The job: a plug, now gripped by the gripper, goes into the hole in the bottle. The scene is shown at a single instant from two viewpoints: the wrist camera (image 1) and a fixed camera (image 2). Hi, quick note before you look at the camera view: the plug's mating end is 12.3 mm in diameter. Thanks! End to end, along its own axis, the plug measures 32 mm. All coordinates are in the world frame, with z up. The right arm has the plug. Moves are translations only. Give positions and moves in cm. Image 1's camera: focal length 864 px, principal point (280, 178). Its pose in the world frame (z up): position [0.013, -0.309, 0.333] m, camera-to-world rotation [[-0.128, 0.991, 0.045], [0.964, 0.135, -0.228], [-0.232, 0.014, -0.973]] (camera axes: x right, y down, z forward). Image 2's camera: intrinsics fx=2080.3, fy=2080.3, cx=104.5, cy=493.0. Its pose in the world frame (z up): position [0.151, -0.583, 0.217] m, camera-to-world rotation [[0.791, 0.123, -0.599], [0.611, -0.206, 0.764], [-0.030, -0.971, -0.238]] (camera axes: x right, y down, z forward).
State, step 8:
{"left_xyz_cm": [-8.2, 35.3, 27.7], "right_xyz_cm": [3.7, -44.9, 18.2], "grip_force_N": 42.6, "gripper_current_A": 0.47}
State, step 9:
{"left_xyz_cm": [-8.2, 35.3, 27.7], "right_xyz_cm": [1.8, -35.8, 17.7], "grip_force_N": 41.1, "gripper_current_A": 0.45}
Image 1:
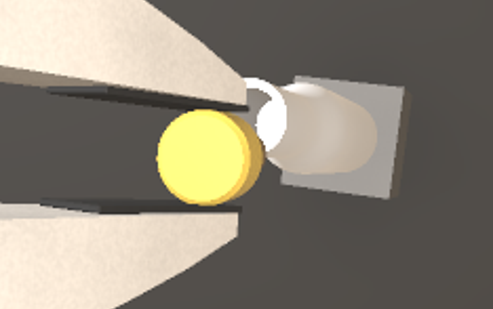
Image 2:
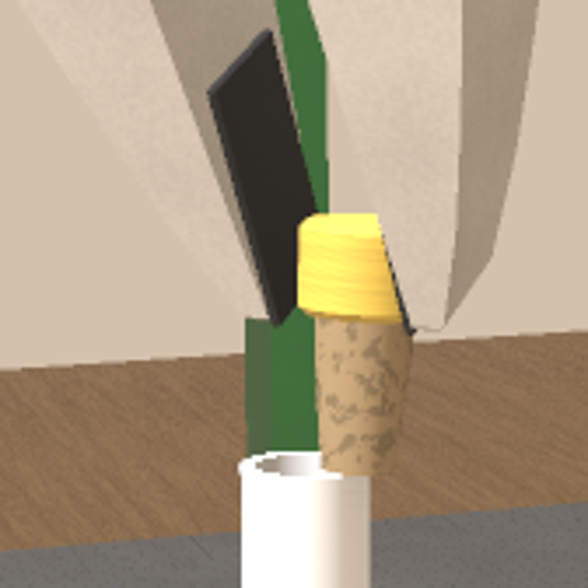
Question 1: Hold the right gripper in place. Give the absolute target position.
[1.8, -35.8, 17.7]

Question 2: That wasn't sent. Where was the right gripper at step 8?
[3.7, -44.9, 18.2]

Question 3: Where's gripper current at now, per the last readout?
0.45 A

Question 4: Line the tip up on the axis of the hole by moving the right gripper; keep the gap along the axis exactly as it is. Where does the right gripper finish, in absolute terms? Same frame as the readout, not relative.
[1.0, -35.8, 17.7]
